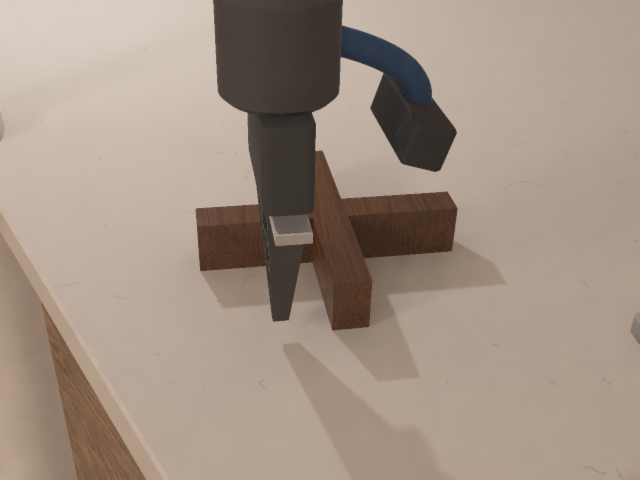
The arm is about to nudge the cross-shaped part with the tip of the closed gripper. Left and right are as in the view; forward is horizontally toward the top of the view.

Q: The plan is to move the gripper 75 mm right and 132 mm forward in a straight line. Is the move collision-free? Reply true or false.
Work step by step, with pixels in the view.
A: Path of the gripper's tip: [280, 316] to [396, 199]
Height above the table: 11 mm to 11 mm
After 37 mm, a finger hits the cross-shaped part at [324, 253].
Answer: false
